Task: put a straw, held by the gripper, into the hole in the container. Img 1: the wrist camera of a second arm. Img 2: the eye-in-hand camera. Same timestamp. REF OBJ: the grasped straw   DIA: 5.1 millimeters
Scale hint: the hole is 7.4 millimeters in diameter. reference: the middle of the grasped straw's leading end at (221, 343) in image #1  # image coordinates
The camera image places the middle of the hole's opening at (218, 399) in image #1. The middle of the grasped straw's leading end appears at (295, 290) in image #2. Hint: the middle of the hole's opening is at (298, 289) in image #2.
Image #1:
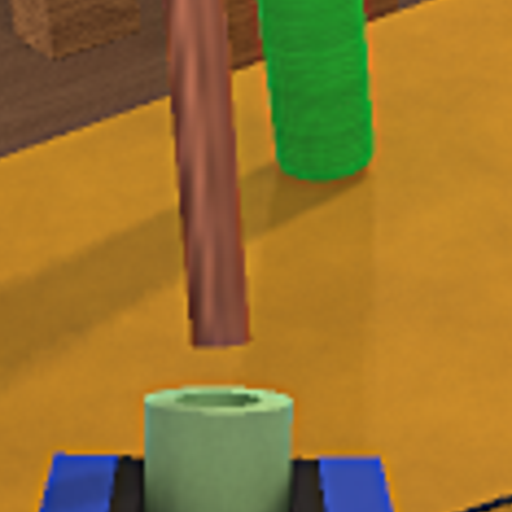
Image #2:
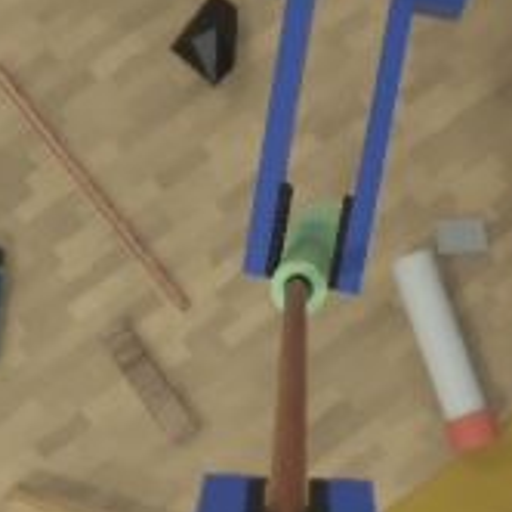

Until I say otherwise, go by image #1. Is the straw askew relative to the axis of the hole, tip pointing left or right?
Right

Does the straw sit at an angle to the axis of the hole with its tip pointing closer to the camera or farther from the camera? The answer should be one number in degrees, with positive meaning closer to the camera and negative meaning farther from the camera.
-1

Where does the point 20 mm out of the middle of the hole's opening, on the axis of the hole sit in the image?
(221, 162)

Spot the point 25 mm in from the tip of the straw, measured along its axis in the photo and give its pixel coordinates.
(196, 37)

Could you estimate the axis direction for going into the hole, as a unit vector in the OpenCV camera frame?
[-0.02, 0.98, 0.22]

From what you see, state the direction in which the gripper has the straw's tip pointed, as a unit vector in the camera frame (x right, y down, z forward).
[0.07, 0.97, 0.23]

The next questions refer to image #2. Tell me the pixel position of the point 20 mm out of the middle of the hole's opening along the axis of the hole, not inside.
(288, 311)

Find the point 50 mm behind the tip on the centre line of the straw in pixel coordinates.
(293, 355)

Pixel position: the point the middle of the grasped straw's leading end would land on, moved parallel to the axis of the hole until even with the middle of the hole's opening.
(297, 285)

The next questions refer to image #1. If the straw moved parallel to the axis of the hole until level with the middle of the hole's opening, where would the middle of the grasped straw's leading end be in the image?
(220, 401)

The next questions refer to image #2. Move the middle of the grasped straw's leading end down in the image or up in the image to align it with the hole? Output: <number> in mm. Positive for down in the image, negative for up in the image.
0.9

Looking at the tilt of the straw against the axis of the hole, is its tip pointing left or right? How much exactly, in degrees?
Left, 5°

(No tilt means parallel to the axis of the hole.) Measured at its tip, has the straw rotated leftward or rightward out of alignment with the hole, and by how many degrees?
Leftward, 5°
